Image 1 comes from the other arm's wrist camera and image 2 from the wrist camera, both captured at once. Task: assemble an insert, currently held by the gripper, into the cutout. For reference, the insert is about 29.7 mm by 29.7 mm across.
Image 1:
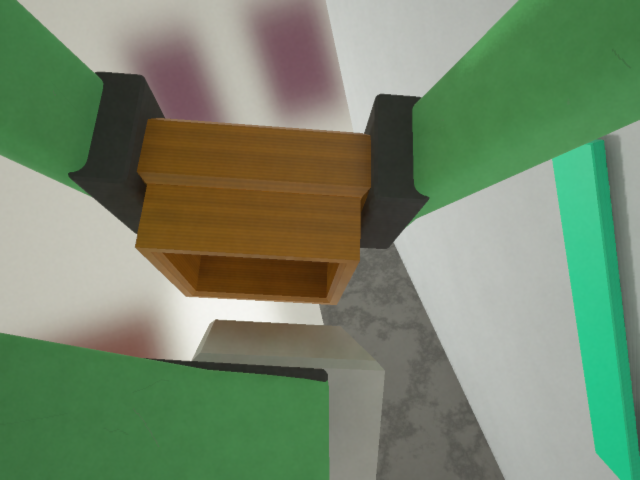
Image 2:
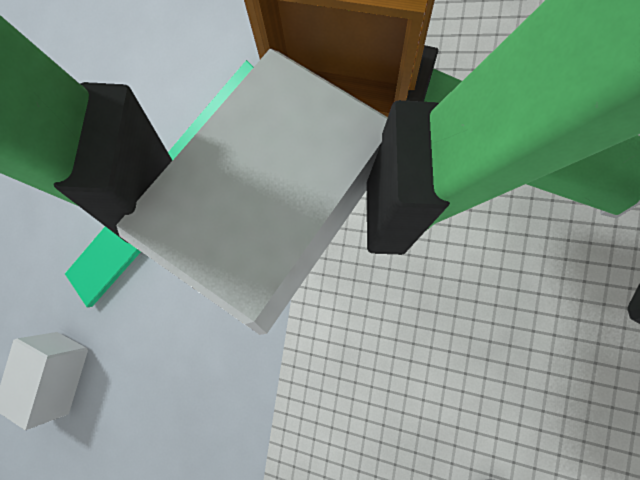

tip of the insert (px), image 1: x=284, y=336
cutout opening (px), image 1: x=256, y=282
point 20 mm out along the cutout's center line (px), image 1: x=246, y=389
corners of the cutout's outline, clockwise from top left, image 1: x=157, y=253, x=341, y=264, x=326, y=302, x=195, y=295
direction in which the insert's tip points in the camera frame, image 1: [0.09, -1.00, 0.01]
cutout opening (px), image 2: x=332, y=66
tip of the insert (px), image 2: x=329, y=121
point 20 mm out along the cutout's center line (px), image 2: x=310, y=141
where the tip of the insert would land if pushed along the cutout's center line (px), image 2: x=339, y=85
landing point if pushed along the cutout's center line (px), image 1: x=287, y=282
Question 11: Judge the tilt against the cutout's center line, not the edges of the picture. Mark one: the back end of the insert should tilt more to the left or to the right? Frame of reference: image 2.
right
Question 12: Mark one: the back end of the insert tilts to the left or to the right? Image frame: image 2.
left
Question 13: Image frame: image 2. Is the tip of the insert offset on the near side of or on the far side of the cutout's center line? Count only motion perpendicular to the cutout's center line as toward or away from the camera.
far side
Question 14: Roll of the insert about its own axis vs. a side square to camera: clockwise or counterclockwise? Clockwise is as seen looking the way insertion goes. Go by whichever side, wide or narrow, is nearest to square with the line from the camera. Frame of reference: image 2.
counterclockwise
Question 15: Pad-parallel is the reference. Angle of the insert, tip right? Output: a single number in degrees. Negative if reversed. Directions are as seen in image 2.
32
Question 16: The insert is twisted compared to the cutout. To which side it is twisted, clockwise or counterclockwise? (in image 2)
Clockwise
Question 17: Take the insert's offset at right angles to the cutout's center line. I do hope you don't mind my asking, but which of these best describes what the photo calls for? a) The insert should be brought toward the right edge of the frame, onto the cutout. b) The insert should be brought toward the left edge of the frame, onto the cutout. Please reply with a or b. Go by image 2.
b
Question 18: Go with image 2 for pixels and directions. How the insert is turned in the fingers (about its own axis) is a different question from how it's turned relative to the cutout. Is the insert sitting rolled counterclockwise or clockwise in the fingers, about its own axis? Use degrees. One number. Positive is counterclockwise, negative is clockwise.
0
